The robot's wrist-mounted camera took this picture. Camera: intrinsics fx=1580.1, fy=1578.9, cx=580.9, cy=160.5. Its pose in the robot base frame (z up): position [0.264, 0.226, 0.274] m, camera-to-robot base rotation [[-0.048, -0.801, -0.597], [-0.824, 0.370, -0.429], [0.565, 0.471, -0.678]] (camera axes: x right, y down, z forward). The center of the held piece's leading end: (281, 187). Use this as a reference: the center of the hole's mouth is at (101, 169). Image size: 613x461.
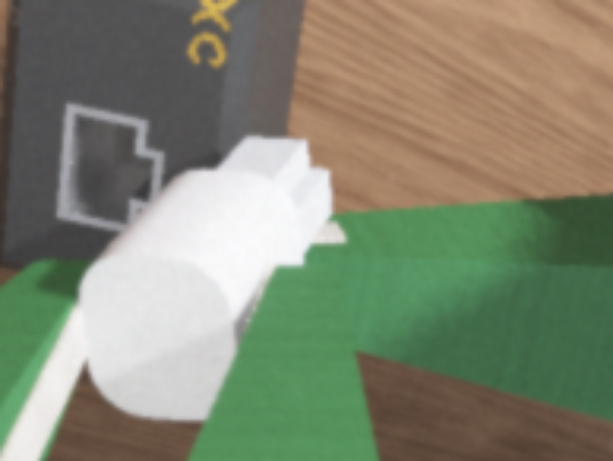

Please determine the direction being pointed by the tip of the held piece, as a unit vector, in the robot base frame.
[-0.25, -0.65, -0.72]
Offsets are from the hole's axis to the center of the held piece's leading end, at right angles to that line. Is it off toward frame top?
No
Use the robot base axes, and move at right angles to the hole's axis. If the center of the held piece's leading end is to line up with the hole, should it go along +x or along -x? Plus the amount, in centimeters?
0.16 cm +x
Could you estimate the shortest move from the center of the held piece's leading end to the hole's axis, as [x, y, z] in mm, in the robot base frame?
[1.6, 15.6, -12.8]
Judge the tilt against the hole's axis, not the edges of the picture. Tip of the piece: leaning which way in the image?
Right
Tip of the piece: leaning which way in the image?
Right
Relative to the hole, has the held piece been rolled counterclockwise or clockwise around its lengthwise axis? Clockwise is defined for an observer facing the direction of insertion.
Counterclockwise
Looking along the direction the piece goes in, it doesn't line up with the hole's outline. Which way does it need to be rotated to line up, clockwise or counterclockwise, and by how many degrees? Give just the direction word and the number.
clockwise 11.7
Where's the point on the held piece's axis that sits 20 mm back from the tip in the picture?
(216, 268)
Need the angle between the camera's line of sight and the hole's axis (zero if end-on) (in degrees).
30.5
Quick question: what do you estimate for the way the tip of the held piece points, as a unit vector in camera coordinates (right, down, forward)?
[0.14, -0.38, 0.91]
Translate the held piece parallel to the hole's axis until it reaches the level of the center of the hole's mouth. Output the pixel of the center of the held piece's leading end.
(283, 183)
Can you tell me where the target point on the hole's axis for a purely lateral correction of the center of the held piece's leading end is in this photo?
(98, 173)
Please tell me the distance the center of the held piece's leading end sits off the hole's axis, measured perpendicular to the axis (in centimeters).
2.03
